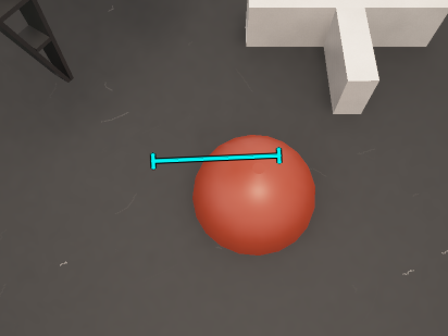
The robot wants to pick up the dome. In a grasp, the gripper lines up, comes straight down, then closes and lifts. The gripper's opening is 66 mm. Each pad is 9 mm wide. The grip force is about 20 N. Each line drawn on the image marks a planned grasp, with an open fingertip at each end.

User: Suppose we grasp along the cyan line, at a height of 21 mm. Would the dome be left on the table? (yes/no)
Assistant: yes
